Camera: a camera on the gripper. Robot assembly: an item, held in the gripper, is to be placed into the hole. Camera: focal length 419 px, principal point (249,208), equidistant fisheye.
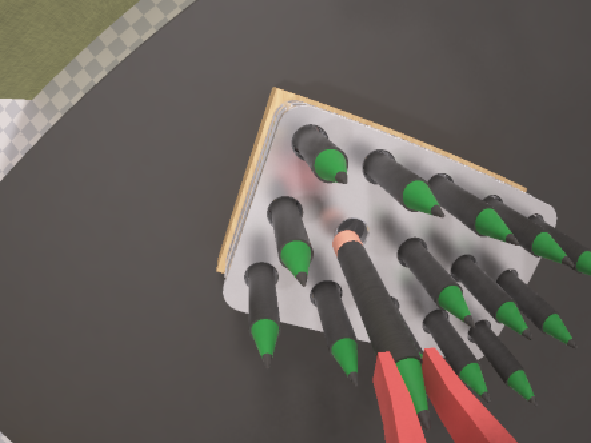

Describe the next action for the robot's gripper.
Swing the item's tail end 6° up in the image, pivoting on its leading end. Shift the item 6.7 mm right. Then guide it straight in.

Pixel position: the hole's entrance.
(352,234)

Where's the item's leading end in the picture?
(345,241)

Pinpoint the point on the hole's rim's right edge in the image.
(367,234)

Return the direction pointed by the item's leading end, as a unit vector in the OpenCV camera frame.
[-0.03, -0.41, 0.91]

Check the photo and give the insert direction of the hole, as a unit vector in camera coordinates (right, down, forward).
[-0.01, -0.31, 0.95]

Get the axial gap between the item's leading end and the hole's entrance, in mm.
11.3 mm

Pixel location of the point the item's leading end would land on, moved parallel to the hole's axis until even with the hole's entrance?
(340,233)
